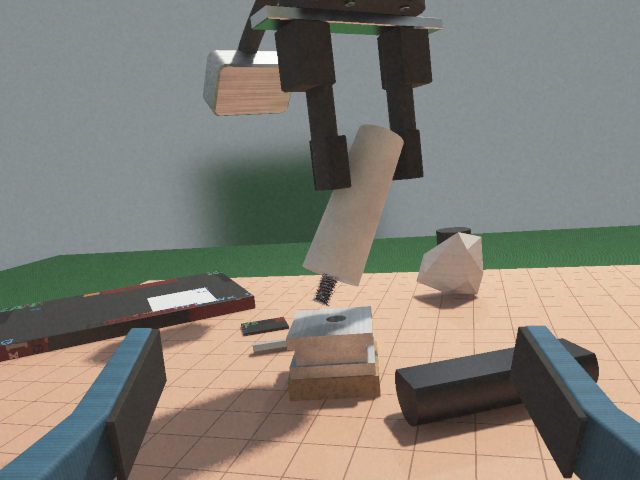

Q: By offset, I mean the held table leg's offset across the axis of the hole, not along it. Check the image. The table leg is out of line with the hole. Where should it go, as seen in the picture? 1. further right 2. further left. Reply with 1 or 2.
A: 1
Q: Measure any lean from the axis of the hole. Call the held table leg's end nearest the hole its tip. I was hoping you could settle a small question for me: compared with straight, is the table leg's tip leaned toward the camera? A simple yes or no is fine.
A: Yes
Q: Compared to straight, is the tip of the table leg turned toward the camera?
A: Yes
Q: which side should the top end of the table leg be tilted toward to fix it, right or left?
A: left
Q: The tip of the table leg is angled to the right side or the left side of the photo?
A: It is angled to the left side.
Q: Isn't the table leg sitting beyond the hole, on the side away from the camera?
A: No
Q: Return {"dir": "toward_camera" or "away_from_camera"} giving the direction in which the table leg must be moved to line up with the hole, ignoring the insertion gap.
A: {"dir": "away_from_camera"}
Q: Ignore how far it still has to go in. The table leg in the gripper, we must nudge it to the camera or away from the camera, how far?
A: Away from the camera, 2.7 mm.
